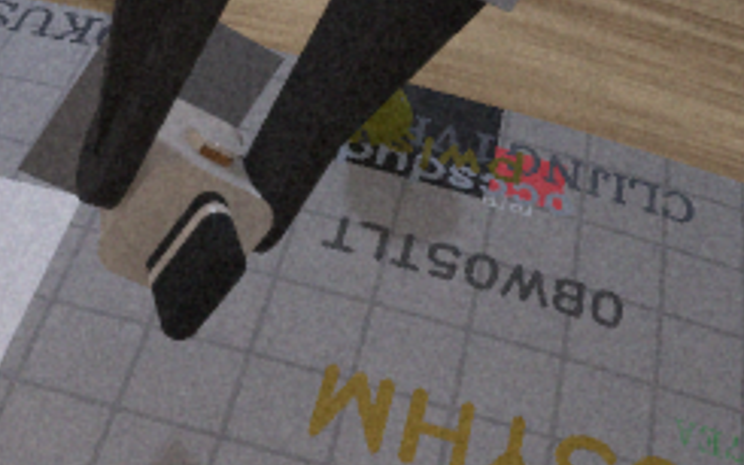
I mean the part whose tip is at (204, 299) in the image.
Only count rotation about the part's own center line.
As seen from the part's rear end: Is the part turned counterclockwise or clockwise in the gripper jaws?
counterclockwise

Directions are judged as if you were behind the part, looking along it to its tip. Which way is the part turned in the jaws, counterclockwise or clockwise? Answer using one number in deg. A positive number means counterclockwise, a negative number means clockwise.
9

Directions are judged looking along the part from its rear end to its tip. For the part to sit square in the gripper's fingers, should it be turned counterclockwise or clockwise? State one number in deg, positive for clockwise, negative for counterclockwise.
9

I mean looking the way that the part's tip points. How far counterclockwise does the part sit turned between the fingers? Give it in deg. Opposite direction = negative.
9
